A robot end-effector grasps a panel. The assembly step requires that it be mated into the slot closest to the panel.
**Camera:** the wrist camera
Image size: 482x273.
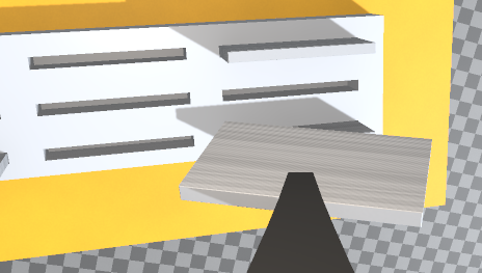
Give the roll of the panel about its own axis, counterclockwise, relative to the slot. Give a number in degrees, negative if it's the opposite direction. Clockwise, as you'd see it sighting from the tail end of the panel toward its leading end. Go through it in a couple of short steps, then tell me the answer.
Across its leading end, its midline runs from [226, 127] to [431, 145]
Matched to the slot, that would run from [226, 128] to [431, 144]
So it's rolled about 1° clockwise
=> -1
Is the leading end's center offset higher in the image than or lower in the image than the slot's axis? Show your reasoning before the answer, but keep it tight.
Leading end at [325, 136], slot at [292, 90]
Gap along the axis ≈ 95.9 mm
Pushed straight in, it lands at [258, 84]
Its miss has a component of 7.2 px up in the image
Scale that way ≈ 2.39 px/mm
Offset = 7.2 / 2.39 = 3.0 mm
=> higher
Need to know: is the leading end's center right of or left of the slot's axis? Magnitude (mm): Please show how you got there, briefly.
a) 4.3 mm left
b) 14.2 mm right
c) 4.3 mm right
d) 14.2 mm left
Leading end at [325, 136], slot at [292, 90]
Gap along the axis ≈ 95.9 mm
Pushed straight in, it lands at [258, 84]
Its miss has a component of 33.2 px left
Scale that way ≈ 2.33 px/mm
Offset = 33.2 / 2.33 = 14.2 mm
=> d
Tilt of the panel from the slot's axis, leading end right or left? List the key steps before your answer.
Leading end at [325, 136]
10 mm back along its center line: [318, 153]
If it were straight, that would be at [336, 144]
The difference has a component of 16.4 px left
At about 3.6 px/mm, that's 16.4 / 3.6 = 4.6 mm
Its tail end leans asin(4.6 / 10) = 27° that way, so its leading end points right
=> right
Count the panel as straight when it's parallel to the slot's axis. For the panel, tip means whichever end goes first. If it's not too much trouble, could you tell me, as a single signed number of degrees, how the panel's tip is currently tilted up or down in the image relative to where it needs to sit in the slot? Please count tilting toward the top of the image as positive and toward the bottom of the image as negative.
+14°
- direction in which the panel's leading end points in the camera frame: [0.22, -0.54, 0.81]
